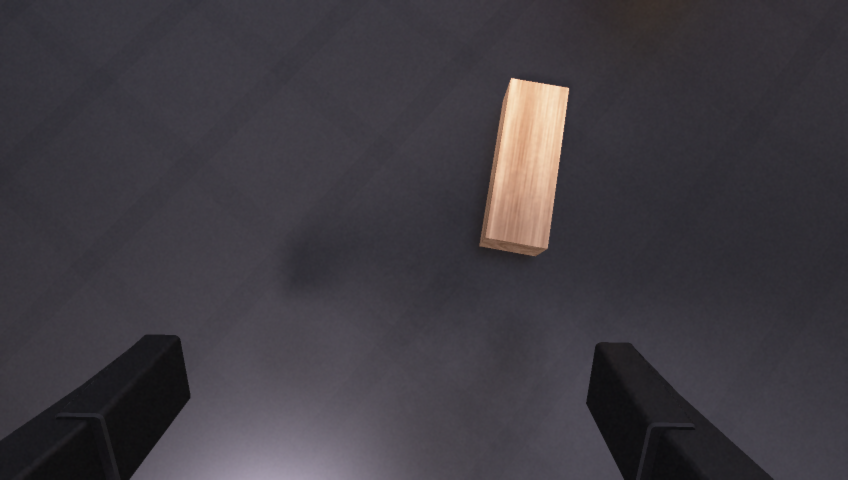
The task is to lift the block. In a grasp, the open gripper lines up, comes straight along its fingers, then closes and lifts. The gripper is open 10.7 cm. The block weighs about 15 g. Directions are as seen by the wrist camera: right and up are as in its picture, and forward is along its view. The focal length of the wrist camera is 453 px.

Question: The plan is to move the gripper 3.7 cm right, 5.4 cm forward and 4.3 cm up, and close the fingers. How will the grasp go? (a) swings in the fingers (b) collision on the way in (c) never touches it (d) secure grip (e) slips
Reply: d

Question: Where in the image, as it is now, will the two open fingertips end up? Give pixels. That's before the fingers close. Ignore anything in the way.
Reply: [357, 215] and [635, 220]

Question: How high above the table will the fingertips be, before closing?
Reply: 0.8 cm

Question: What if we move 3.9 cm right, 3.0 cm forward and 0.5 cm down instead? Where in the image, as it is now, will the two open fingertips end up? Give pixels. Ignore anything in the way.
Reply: [351, 357] and [673, 362]

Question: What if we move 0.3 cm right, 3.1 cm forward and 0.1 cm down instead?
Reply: [243, 344] and [563, 349]
